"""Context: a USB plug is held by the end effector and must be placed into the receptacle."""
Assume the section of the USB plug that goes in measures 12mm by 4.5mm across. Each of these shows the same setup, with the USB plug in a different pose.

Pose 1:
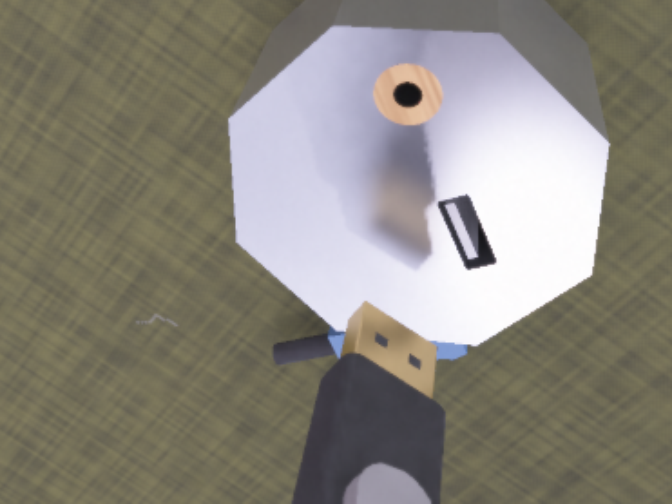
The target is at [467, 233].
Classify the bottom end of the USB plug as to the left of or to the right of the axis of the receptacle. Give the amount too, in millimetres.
Left, 9.0 mm

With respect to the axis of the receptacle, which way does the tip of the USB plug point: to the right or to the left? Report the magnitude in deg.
Right, 1°

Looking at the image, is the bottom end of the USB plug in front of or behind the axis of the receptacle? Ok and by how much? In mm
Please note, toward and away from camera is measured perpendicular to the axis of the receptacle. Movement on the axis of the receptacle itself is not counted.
Behind, 10.4 mm

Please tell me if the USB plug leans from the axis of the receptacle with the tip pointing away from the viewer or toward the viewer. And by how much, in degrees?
Away, 1°

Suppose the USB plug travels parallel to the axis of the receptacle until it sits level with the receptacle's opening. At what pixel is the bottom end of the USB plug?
[399, 284]

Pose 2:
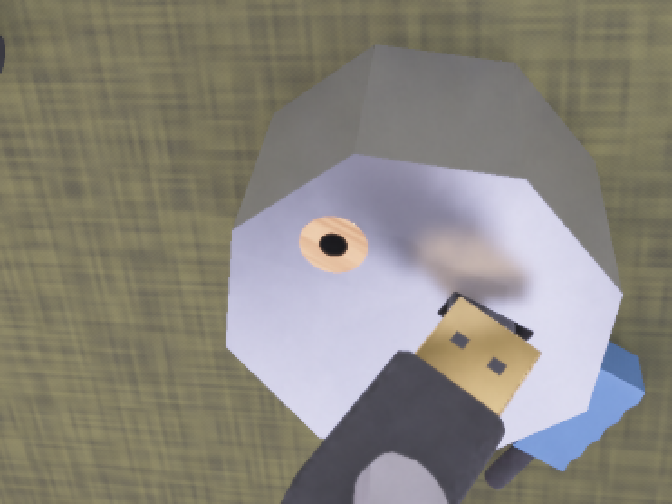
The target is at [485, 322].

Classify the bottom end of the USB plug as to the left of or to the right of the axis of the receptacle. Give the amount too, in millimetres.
Right, 1.4 mm

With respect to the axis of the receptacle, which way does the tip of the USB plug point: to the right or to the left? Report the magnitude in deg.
Right, 30°

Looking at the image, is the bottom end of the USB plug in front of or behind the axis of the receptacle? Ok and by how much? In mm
In front, 2.2 mm

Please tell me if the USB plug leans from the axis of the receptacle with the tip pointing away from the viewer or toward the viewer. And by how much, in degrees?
Toward, 7°

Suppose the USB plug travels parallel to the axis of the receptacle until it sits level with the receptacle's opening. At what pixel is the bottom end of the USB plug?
[495, 310]

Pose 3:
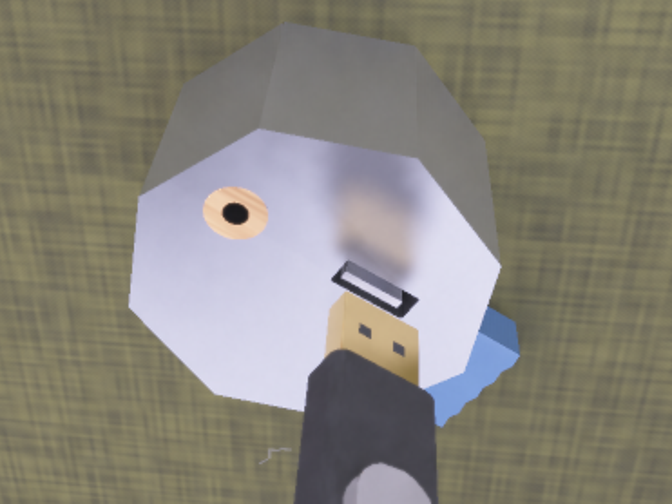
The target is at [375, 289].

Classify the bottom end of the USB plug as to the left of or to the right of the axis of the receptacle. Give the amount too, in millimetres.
0.0 mm

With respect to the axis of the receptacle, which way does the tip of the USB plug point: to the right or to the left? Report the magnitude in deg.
0°

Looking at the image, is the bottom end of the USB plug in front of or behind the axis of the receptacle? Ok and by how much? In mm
0.0 mm

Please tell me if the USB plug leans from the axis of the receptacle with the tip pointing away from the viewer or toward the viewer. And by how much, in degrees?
0°

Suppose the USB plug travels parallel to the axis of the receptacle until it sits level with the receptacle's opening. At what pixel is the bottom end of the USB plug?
[375, 289]

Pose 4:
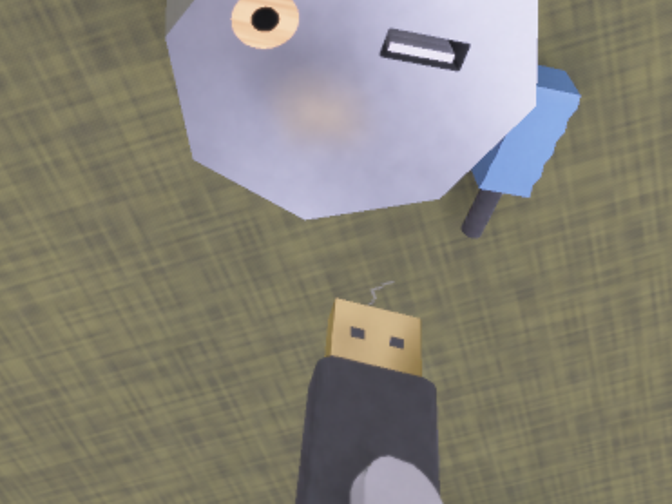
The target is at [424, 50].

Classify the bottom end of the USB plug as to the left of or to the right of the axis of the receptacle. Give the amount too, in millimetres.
Left, 17.3 mm

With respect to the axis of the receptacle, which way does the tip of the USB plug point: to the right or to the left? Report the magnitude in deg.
Right, 10°

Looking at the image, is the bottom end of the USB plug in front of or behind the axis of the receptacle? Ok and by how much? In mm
Behind, 25.9 mm

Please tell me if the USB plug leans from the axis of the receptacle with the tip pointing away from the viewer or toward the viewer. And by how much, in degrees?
Away, 6°

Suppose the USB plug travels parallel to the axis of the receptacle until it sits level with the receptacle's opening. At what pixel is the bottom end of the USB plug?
[351, 217]

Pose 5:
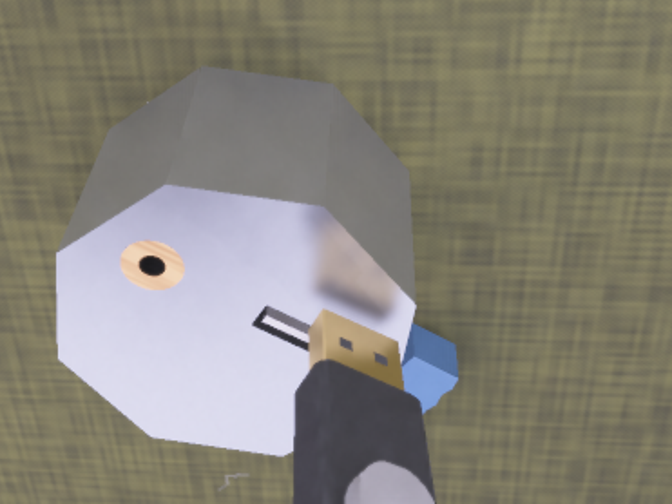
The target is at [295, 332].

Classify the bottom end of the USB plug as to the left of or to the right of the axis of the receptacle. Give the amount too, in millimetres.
Right, 8.1 mm

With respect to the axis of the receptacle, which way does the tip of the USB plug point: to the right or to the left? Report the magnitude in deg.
Left, 3°

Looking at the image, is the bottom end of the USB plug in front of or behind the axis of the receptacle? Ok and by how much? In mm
In front, 3.6 mm

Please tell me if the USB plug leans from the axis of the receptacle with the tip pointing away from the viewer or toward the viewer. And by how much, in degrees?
Away, 7°

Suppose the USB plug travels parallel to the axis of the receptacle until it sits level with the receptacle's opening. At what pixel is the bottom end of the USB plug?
[353, 318]
